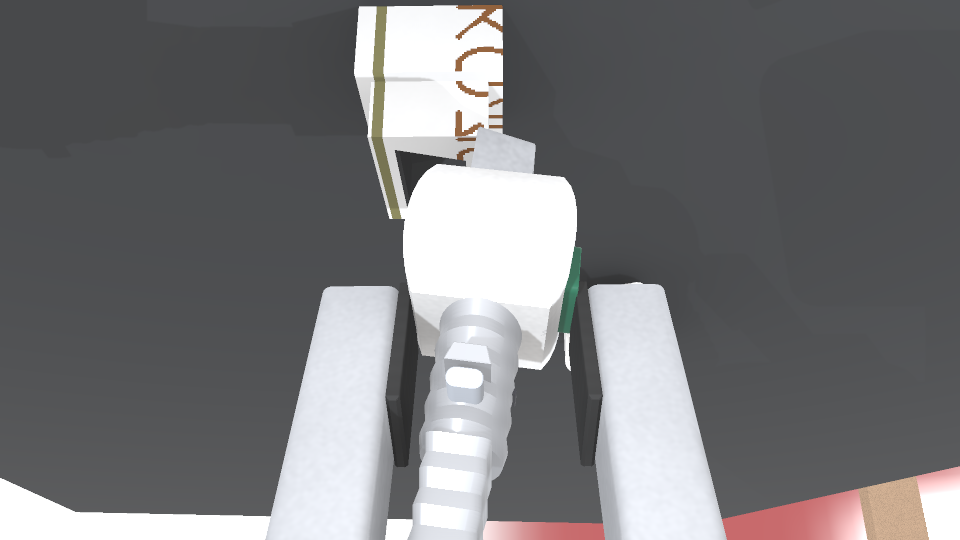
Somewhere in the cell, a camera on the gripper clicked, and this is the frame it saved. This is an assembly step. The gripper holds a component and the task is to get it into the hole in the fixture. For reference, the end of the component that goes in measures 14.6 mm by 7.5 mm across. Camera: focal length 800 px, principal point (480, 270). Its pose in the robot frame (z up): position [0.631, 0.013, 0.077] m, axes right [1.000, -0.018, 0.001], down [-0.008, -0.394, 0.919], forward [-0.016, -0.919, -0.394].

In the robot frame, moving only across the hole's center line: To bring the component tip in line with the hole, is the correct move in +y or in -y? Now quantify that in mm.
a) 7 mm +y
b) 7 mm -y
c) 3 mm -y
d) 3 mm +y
b
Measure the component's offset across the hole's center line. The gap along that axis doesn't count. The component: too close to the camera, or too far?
Too close
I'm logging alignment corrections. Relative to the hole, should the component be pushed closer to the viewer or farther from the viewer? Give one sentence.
It should be pushed farther from the viewer.
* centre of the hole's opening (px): (434, 181)
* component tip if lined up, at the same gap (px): (434, 190)
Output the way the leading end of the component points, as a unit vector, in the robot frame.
[0.14, -0.12, -0.98]
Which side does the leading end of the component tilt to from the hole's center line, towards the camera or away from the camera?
away
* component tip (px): (506, 163)
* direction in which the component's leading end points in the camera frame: [0.14, -0.86, 0.50]
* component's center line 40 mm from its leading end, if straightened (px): (511, 464)
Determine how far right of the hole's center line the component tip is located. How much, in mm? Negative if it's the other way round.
10
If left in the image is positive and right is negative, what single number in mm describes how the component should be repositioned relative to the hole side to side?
+10 mm
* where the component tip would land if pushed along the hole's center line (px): (506, 153)
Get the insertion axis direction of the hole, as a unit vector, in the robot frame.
[0.00, 0.00, -1.00]
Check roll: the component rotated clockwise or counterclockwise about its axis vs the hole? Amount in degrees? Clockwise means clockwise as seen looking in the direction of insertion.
0°
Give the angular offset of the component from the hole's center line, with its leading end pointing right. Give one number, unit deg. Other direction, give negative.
8
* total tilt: 11°
